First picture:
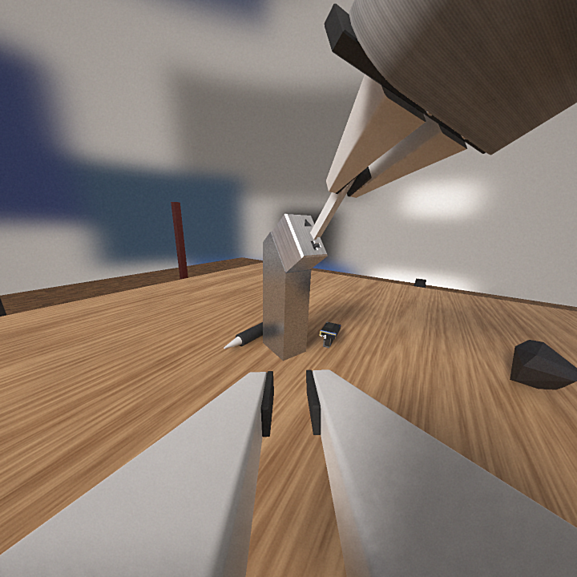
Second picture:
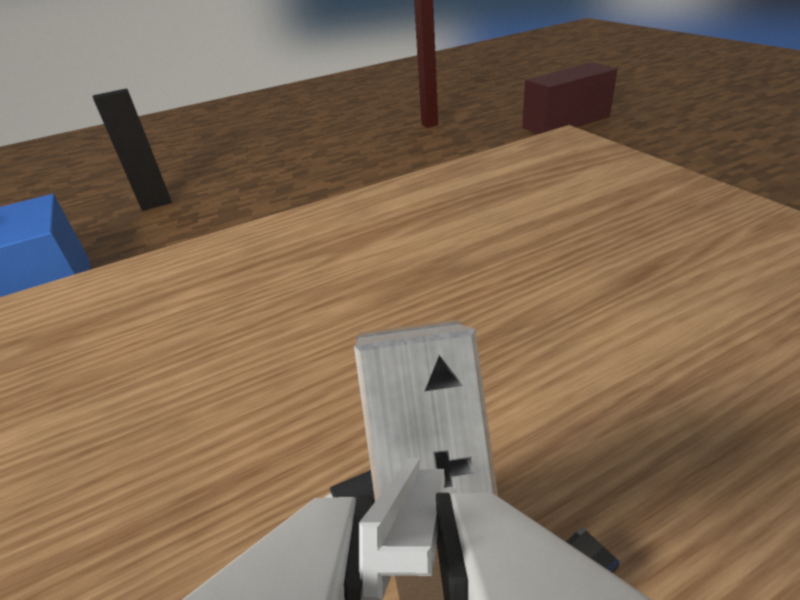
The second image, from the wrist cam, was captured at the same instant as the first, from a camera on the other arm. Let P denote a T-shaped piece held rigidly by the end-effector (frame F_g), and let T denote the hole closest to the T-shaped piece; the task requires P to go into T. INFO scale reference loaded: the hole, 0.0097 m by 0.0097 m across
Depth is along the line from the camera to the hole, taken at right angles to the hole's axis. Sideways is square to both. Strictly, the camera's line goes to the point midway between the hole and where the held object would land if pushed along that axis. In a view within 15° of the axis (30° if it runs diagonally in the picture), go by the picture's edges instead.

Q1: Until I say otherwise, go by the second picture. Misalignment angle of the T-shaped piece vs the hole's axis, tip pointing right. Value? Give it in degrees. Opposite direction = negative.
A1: +4

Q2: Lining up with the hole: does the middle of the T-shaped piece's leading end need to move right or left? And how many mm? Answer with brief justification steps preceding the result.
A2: Tip at (427, 475), hole at (454, 468)
Gap along the axis ≈ 10.7 mm
Pushed straight in, it lands at (423, 462)
Its miss has a component of 27.4 px left
Scale that way ≈ 3.74 px/mm
Offset = 27.4 / 3.74 = 7.3 mm
Final answer: right, 7.3 mm

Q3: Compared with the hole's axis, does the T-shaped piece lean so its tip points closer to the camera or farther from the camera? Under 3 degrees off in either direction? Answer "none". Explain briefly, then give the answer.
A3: Tip at (427, 475)
50 mm back along its center line: (409, 523)
If it were straight, that would be at (456, 588)
The difference has a component of 72.6 px closer to the camera
At about 6.6 px/mm, that's 72.6 / 6.6 = 11.0 mm
Its rear end leans asin(11.0 / 50) = 13° that way, so its tip points farther from the camera
Final answer: farther

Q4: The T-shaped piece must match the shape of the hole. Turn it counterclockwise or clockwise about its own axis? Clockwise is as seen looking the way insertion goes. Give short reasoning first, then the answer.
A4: Across its tip, its midline runs from (411, 475) to (442, 475)
Matched to the hole, that would run from (411, 477) to (442, 473)
So it's rolled about 6° clockwise
Final answer: counterclockwise

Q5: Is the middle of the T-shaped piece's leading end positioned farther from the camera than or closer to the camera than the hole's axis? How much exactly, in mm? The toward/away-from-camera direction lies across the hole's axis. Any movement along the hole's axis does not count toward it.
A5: closer, 4.5 mm

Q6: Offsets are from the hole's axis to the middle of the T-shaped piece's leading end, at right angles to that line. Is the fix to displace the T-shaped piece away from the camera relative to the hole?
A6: Yes
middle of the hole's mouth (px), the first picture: (316, 245)
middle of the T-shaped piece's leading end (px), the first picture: (315, 236)
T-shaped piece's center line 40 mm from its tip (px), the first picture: (337, 198)
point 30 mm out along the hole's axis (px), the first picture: (336, 226)
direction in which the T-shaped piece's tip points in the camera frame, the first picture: [-0.32, 0.53, 0.79]
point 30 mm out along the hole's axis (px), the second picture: (475, 515)
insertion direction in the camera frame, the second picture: [-0.03, 0.00, 1.00]
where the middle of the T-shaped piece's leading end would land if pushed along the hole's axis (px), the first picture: (309, 242)

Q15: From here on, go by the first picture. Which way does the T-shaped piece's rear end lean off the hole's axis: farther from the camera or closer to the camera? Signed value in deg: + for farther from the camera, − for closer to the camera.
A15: 0
